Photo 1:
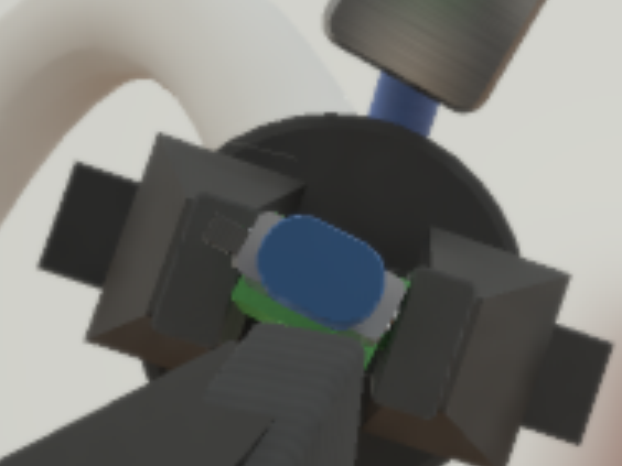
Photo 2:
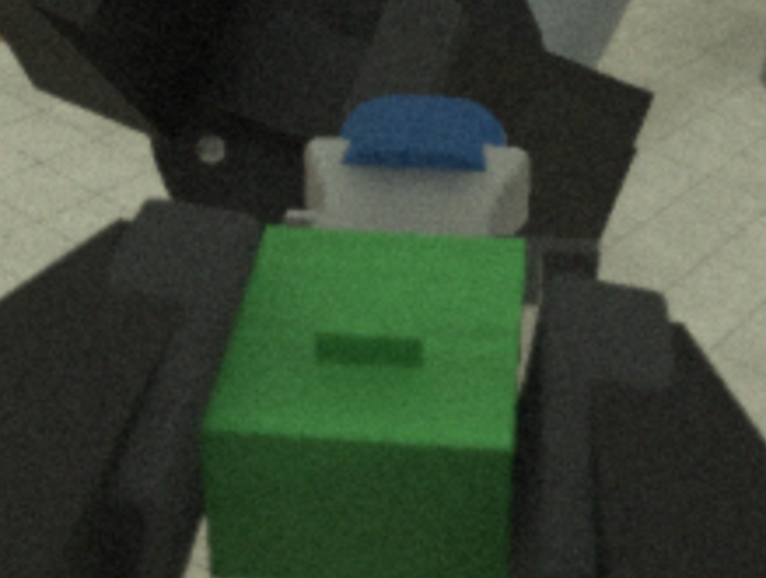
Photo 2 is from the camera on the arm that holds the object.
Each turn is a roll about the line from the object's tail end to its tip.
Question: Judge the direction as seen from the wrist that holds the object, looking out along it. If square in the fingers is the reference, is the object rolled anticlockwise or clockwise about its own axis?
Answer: Anticlockwise

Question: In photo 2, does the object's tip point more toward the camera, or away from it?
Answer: Away

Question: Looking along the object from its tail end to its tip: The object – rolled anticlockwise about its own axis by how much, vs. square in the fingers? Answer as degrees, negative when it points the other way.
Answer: 9

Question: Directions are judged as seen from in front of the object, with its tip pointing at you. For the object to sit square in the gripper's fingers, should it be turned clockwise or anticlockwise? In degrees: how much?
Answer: Anticlockwise, 9 deg
